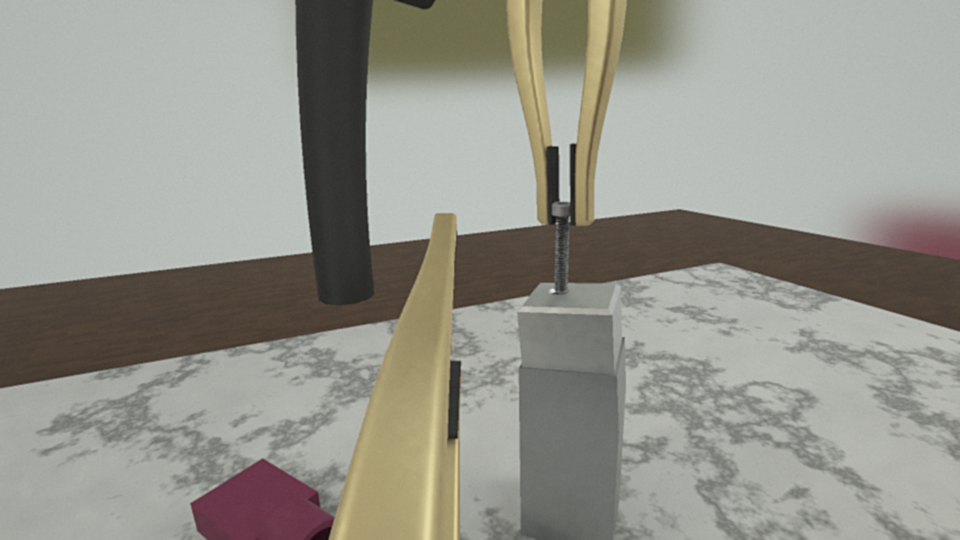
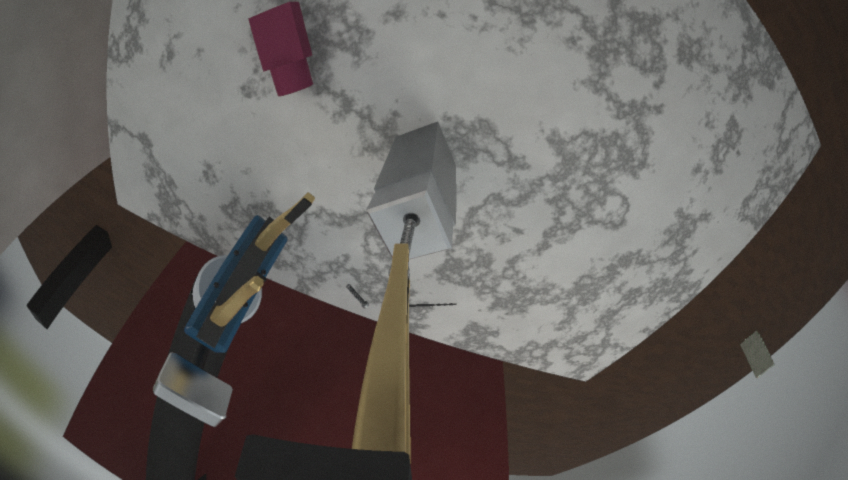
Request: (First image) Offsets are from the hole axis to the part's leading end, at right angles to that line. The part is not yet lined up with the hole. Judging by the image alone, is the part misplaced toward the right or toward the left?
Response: Toward the right
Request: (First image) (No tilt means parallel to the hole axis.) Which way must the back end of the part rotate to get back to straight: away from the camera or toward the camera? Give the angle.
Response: Away from the camera, 4°
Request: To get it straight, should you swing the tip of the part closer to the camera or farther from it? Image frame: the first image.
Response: closer
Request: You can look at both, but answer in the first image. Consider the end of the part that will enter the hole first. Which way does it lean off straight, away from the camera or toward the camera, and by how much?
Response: Away from the camera, 4°
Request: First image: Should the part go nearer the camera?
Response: No
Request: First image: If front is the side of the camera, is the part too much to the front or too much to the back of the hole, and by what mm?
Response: Too much to the front, 1.2 mm.
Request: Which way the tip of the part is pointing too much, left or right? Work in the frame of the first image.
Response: It points too much to the left.
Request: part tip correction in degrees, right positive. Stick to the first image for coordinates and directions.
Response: 5
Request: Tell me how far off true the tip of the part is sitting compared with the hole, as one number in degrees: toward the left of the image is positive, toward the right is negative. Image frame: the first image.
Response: 5°
